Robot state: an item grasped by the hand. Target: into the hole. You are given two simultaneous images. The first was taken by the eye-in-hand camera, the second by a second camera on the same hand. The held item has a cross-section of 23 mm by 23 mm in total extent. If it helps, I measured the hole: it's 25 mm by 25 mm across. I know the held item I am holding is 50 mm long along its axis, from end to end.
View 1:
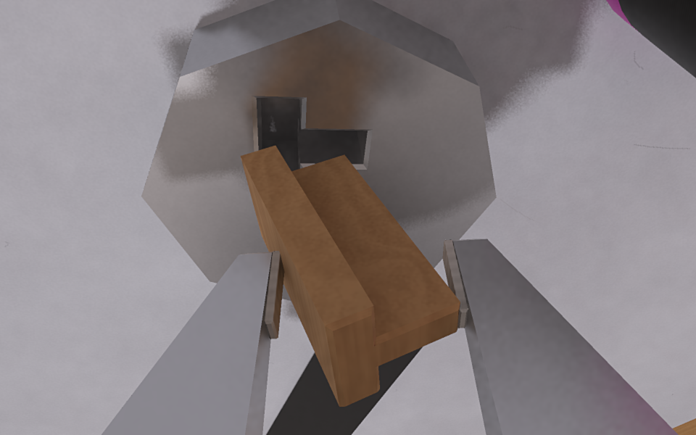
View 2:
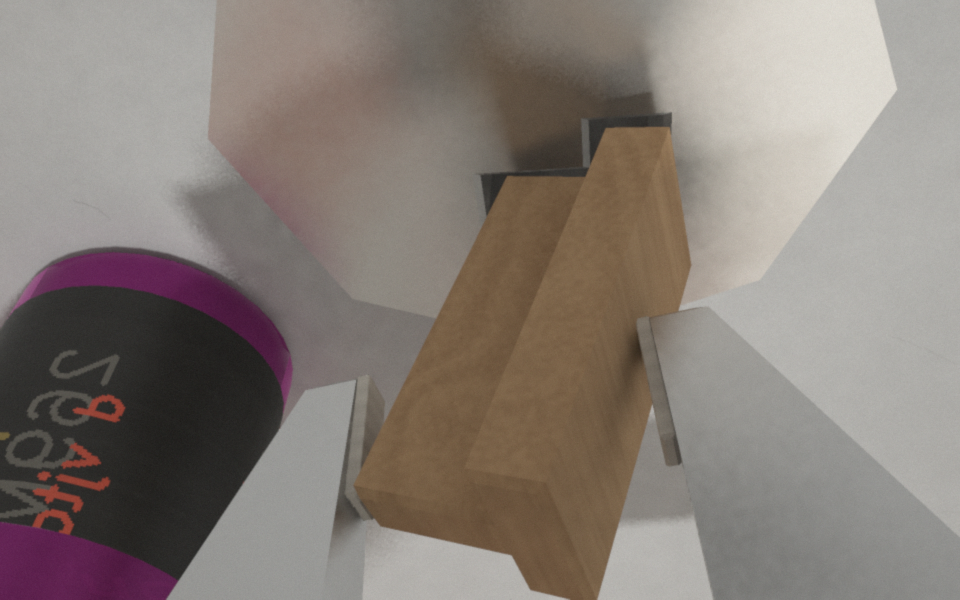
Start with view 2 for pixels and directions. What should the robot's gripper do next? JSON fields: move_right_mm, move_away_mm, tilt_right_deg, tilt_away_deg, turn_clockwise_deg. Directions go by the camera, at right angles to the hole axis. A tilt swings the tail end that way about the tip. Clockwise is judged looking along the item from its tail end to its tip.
{"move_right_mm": -3.3, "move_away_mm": 5.0, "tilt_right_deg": 18, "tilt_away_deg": -4, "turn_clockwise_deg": 9}
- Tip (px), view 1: (298, 180)
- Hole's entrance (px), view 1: (312, 149)
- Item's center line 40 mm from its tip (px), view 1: (374, 303)
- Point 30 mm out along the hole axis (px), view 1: (319, 240)
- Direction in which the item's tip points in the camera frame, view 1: [-0.40, -0.58, 0.71]
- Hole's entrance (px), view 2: (571, 200)
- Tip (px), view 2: (595, 194)
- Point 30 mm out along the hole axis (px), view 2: (576, 361)
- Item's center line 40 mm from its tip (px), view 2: (494, 448)
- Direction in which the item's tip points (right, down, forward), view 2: [0.34, -0.74, 0.58]
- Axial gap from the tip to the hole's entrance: 5 mm
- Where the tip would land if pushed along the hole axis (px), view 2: (594, 170)
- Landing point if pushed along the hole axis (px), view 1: (298, 166)
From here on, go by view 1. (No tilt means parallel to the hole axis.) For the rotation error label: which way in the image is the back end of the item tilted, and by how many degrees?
Right, 18°
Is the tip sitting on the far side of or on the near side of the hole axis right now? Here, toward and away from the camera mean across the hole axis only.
Far side
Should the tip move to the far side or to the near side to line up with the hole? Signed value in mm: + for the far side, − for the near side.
-5
